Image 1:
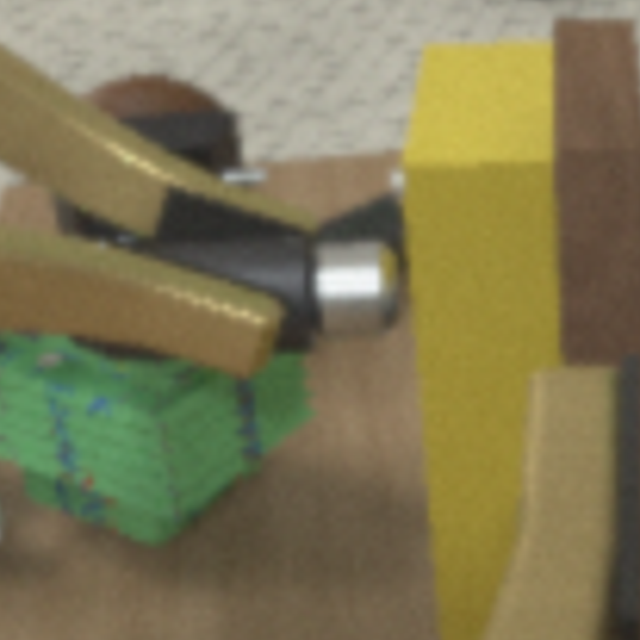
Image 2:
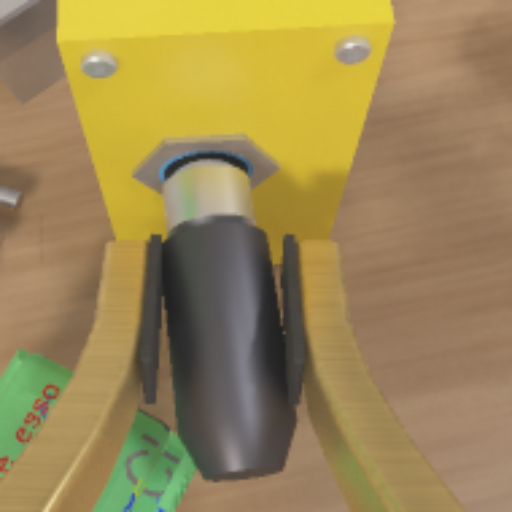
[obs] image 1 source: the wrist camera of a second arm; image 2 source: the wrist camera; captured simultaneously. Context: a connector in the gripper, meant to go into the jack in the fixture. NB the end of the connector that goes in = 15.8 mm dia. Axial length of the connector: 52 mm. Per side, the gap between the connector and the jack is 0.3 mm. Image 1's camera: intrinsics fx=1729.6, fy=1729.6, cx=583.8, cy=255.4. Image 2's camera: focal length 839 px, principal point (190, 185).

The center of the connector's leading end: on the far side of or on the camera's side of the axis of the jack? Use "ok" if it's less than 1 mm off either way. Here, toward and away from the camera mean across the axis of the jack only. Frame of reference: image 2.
Camera's side

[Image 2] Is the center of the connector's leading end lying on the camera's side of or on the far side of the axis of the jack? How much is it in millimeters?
Camera's side, 8.5 mm

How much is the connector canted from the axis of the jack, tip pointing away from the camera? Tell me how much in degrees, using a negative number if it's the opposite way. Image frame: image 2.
+0.1
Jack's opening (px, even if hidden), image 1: (426, 334)
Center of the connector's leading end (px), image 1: (396, 289)
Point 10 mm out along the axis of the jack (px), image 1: (366, 336)
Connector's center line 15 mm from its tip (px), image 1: (304, 294)
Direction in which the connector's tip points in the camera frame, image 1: [1.00, -0.06, 0.06]
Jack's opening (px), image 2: (206, 172)
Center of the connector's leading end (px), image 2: (204, 174)
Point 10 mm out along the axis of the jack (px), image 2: (208, 220)
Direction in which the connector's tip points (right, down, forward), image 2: [-0.11, -0.89, 0.44]
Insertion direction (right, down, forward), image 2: [-0.05, -0.90, 0.44]
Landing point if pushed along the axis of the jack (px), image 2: (202, 152)
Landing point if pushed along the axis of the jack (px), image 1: (423, 288)

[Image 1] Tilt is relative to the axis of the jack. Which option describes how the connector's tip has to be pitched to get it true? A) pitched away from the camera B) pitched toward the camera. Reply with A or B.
B

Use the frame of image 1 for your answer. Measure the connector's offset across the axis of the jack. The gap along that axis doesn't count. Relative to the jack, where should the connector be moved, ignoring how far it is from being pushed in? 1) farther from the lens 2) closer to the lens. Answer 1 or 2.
1

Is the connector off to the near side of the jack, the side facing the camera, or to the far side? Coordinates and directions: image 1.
near
